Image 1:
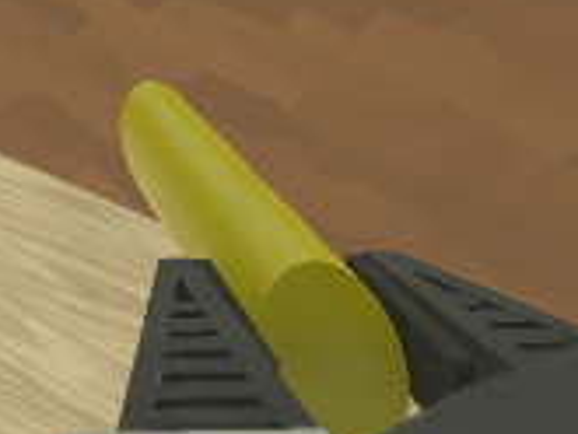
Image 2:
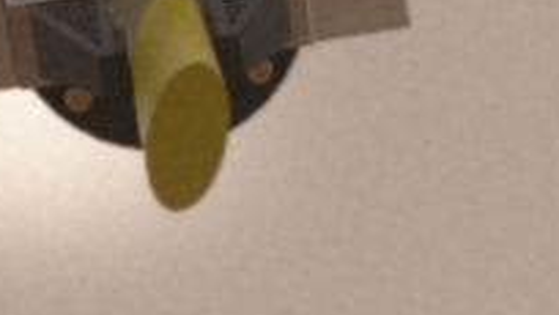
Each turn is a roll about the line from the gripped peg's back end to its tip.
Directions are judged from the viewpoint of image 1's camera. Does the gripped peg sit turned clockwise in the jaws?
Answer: No
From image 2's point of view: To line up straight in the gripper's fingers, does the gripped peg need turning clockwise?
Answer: No
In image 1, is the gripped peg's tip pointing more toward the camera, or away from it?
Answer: Away
